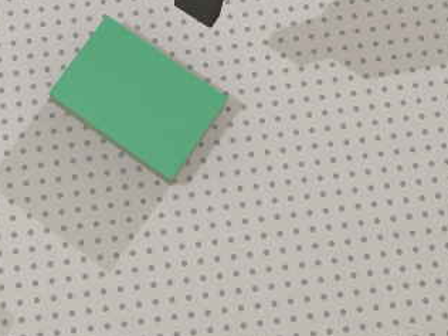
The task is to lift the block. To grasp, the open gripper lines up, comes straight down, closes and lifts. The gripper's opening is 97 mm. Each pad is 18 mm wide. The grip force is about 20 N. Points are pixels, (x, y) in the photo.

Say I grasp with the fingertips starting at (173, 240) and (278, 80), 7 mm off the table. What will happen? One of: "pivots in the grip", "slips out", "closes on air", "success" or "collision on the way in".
closes on air
